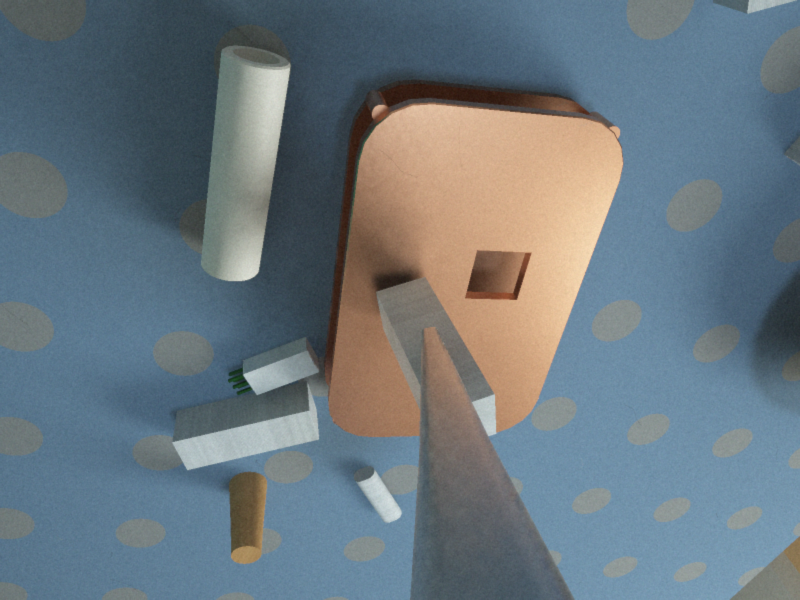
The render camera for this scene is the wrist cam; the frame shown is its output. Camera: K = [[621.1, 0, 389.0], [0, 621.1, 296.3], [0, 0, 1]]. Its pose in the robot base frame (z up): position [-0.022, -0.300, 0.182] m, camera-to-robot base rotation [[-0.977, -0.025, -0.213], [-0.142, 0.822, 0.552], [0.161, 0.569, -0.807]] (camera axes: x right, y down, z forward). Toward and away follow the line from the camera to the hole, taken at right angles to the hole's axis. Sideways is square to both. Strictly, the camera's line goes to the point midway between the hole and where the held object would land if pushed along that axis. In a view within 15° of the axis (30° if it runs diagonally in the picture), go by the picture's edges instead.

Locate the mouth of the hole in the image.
[497, 275]
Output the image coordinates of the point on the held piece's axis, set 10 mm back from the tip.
[414, 323]
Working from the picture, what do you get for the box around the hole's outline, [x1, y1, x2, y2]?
[464, 250, 531, 299]
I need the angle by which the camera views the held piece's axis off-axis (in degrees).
43°
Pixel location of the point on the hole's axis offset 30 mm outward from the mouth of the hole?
[529, 333]
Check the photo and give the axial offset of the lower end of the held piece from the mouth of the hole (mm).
3.0 mm
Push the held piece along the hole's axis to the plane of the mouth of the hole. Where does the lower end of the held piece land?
[402, 298]
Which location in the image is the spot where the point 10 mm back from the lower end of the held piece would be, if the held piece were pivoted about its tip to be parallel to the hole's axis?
[409, 322]
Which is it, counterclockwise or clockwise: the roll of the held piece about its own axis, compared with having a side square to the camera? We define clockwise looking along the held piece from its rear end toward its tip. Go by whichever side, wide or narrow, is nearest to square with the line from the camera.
clockwise
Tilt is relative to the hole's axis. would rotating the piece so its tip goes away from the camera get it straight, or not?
yes
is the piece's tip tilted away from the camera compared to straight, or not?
no
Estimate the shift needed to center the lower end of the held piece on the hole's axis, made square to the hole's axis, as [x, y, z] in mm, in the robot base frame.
[-30.3, -9.7, 0.0]
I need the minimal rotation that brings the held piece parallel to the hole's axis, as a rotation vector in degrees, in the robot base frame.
[2, 8, 0]
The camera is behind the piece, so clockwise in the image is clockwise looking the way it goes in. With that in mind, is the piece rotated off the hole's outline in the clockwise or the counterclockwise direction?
It's rotated off in the counterclockwise direction.
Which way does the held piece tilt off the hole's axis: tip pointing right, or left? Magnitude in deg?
left, 6°
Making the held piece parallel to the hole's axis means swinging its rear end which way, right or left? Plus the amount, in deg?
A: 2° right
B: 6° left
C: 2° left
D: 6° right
B
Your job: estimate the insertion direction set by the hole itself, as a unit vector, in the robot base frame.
[0.00, 0.00, -1.00]
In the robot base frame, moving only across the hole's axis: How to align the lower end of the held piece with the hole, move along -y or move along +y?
-y
